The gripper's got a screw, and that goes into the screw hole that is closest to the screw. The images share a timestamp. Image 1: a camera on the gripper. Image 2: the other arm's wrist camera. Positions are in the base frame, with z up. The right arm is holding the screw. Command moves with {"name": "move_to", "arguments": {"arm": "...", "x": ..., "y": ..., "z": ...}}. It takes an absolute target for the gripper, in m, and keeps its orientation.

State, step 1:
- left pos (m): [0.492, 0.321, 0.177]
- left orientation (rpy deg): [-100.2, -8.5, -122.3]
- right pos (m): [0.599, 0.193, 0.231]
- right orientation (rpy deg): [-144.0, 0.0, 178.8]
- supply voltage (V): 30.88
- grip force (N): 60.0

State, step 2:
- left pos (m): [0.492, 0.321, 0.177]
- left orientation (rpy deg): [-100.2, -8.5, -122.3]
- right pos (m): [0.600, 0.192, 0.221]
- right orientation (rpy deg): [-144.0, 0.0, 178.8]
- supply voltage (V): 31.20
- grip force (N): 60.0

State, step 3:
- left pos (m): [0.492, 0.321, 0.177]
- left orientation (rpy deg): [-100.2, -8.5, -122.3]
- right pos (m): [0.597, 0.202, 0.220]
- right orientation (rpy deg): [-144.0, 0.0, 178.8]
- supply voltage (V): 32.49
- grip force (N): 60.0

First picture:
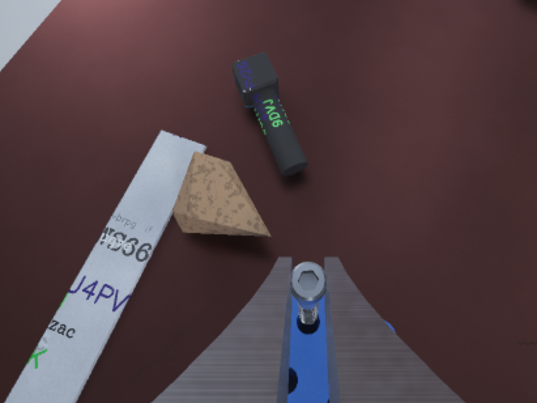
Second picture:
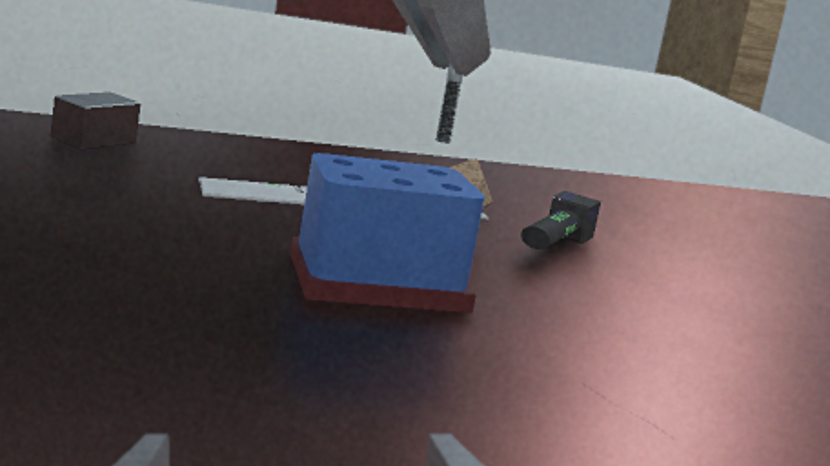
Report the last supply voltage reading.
32.49 V

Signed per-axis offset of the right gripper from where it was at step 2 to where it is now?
[-0.003, 0.010, -0.001]

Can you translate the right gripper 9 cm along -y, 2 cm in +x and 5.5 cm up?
{"name": "move_to", "arguments": {"arm": "right", "x": 0.617, "y": 0.112, "z": 0.275}}
